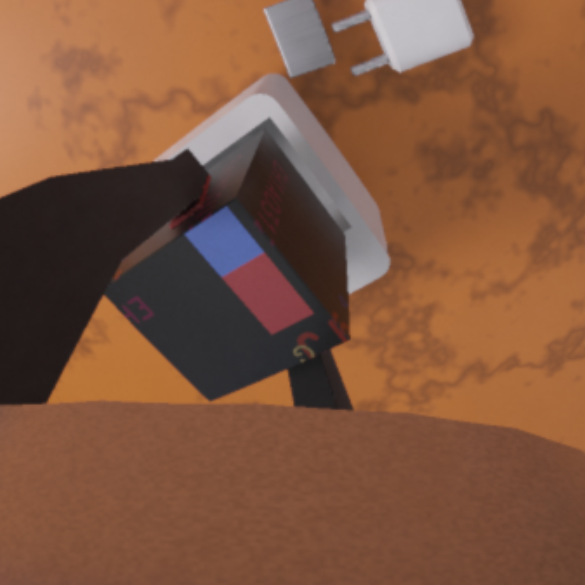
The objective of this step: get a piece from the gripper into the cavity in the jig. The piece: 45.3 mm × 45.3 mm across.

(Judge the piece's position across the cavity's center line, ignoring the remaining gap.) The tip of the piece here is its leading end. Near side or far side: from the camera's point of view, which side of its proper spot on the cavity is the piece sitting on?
Near side
